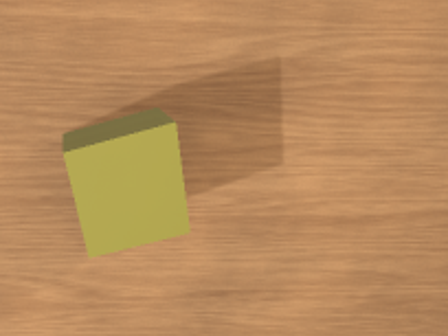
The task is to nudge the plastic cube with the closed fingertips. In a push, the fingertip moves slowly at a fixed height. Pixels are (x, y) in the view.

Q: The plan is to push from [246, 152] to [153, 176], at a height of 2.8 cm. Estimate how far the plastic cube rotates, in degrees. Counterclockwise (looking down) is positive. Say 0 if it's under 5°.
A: 0
